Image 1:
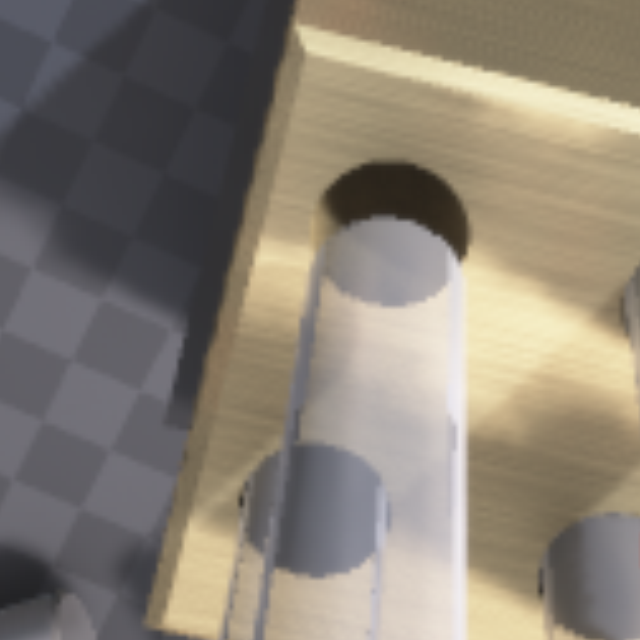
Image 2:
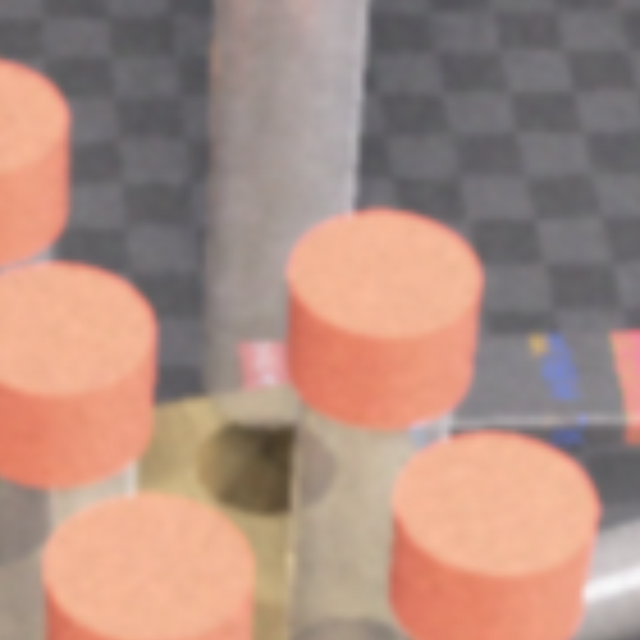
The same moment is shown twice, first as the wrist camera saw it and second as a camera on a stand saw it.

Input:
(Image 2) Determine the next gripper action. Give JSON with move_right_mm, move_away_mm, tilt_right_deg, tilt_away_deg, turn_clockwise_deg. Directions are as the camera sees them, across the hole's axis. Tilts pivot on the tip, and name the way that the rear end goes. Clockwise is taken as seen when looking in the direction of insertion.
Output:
{"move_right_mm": -0.1, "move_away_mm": -0.1, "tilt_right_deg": 0, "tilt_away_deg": 0, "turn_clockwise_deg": 0}
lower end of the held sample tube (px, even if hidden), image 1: [385, 286]
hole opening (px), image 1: [389, 234]
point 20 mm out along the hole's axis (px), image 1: [382, 335]
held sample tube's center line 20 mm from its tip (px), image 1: [377, 398]
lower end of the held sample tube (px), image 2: [270, 386]
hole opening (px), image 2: [265, 465]
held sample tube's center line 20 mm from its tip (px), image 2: [278, 233]
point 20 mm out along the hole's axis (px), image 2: [273, 319]
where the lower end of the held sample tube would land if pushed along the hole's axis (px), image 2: [266, 465]
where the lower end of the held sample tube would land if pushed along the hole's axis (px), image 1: [389, 233]
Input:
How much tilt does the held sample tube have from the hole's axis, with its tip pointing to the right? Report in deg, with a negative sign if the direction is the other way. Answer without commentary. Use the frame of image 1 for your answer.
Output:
0
